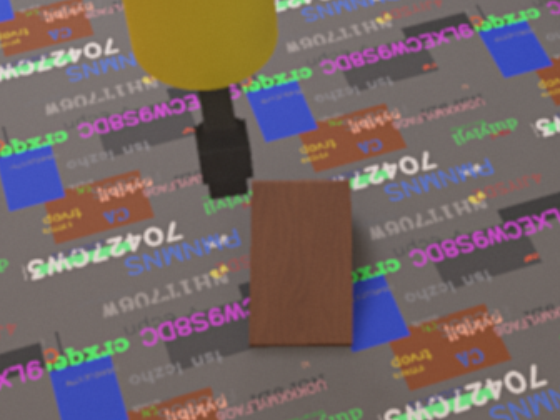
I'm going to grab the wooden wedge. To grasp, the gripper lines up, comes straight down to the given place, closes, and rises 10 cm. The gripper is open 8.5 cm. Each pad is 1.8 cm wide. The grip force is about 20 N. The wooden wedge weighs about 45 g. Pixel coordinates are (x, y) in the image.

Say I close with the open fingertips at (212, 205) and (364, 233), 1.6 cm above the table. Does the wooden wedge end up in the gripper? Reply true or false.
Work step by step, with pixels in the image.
Way in: clear.
The fingers overlap it by 1.1 cm from their tips.
Width at the pads: 5.9 cm
Once gripped, the pads press on it about 15° from head-on.
Weight: about 45 g
Center of mass: (301, 247), 1.4 cm horizontally from the middle of where it's gripped
The pads can hold that.
Answer: true
